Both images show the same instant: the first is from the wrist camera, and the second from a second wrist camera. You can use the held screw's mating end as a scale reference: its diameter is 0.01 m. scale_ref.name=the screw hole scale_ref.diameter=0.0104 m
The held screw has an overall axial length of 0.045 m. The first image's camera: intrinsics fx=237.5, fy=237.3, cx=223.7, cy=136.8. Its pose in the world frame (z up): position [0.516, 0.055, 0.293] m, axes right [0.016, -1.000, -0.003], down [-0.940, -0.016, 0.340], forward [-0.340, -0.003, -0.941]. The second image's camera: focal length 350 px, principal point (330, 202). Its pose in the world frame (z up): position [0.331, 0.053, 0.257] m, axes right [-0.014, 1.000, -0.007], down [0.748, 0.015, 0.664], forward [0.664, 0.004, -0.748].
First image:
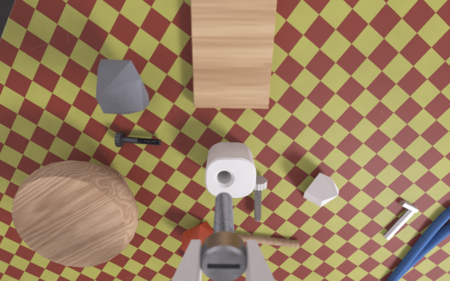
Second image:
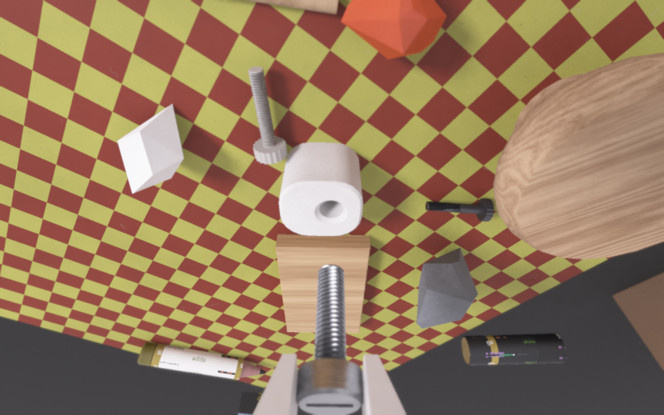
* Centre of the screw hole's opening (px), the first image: (224, 178)
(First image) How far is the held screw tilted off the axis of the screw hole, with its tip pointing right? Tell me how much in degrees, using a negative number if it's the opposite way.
0
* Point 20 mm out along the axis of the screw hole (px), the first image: (224, 195)
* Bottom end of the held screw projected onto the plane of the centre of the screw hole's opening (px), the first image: (224, 174)
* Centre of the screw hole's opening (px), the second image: (331, 212)
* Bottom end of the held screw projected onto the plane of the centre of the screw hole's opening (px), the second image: (331, 218)
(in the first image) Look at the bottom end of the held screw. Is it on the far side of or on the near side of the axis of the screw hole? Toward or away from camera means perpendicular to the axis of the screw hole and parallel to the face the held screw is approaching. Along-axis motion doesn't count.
Near side
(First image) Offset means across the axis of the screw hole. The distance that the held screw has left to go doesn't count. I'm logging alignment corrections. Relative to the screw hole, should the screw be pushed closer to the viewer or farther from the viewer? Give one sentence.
It should be pushed farther from the viewer.
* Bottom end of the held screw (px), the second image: (331, 271)
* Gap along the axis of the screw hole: 29 mm
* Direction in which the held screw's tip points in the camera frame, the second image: [0.01, -0.66, 0.75]
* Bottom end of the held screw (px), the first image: (223, 199)
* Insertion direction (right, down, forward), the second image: [0.01, -0.66, 0.75]
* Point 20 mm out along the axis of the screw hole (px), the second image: (330, 248)
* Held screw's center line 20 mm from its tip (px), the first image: (223, 222)
